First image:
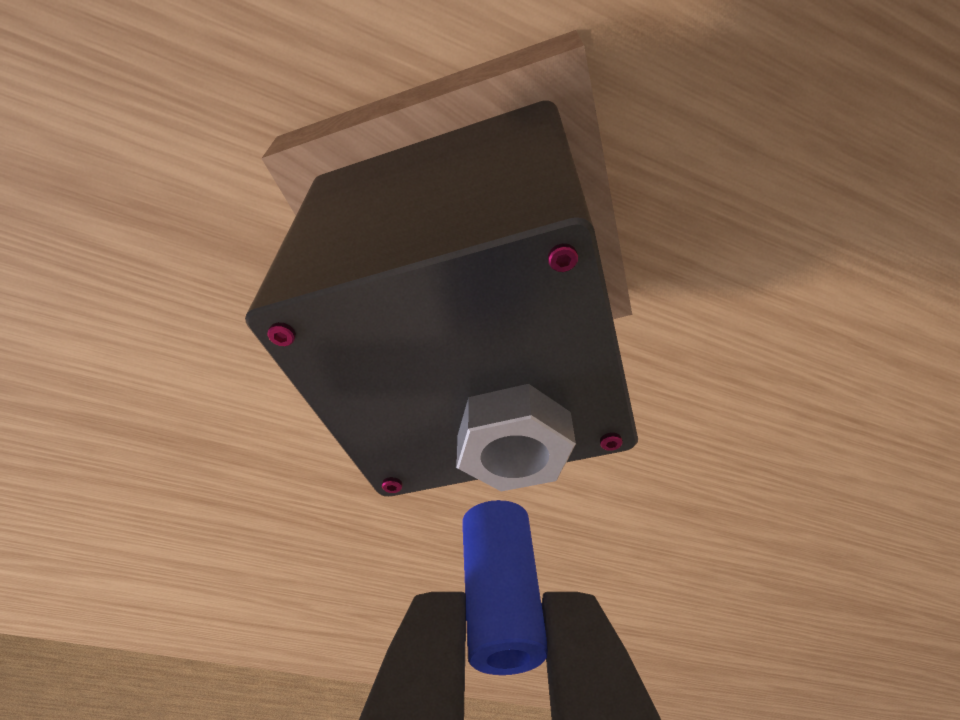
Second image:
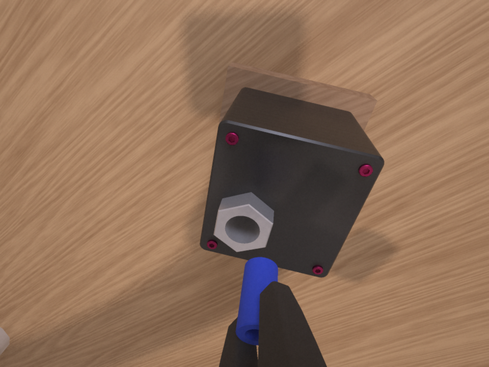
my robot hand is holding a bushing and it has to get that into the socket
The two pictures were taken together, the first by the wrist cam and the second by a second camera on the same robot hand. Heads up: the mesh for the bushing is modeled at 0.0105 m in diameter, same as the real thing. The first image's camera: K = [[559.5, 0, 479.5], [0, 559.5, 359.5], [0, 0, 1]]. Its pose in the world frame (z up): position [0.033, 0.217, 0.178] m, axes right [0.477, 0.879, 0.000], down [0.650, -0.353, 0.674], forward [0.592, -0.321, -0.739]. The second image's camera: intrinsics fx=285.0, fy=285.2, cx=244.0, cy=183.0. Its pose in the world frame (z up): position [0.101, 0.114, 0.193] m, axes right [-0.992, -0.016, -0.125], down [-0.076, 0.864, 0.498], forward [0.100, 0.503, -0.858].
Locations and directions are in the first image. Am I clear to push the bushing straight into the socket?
No. Swing the bushing's tail end 3.5° left and 2.5° away from the camera, pivoting on its tip. Shift the bushing 3.8 mm right and 7.4 mm away from the camera. Then push it straight in.
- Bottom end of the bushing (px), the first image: (495, 520)
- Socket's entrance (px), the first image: (514, 457)
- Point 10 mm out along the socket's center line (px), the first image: (517, 503)
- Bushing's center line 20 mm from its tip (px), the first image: (507, 652)
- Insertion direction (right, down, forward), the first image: [0.00, -0.67, 0.74]
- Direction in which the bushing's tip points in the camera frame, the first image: [-0.06, -0.64, 0.77]
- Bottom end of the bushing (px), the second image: (261, 268)
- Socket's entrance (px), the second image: (242, 230)
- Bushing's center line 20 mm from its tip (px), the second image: (256, 331)
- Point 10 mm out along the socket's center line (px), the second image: (238, 248)
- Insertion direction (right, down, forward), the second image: [0.12, -0.50, 0.86]
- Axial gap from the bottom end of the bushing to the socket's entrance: 17.9 mm
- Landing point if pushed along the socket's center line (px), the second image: (264, 231)
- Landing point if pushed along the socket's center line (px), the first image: (493, 432)
